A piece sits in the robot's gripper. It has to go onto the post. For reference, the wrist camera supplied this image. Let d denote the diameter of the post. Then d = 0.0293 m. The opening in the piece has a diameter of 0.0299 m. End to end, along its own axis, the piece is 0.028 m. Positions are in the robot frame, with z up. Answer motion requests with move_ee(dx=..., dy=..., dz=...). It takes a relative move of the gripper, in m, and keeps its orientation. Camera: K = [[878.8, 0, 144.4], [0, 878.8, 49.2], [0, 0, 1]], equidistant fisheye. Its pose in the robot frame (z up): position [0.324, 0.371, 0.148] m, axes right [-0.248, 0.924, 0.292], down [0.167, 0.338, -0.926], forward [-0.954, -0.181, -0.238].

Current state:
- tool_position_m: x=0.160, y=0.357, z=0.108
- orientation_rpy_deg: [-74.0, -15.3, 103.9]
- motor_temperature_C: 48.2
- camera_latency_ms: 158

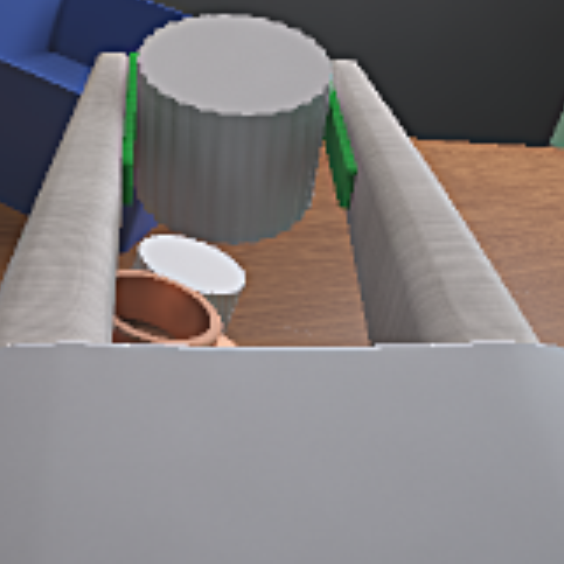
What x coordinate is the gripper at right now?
0.160
